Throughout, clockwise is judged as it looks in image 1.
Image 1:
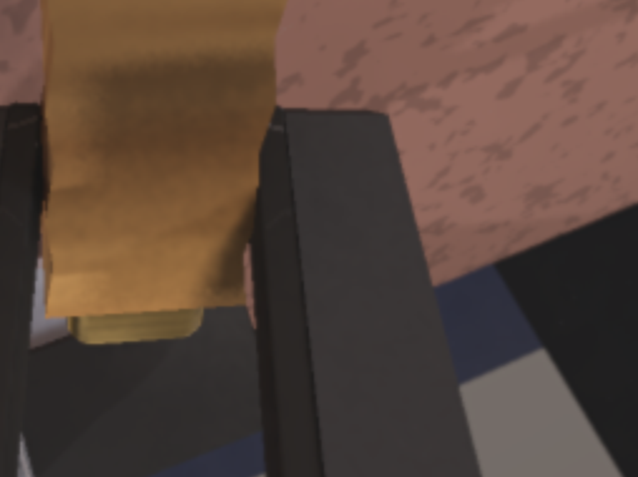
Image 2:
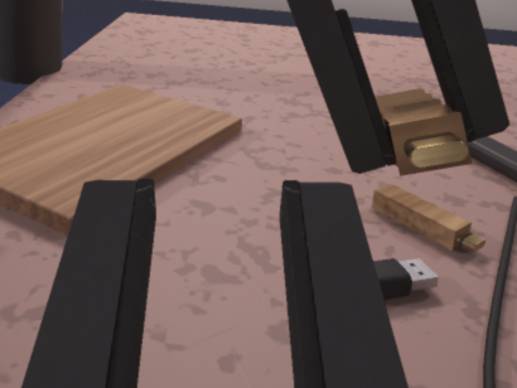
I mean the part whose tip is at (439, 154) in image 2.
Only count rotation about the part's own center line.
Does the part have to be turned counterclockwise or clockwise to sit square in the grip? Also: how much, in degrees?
clockwise, 6°
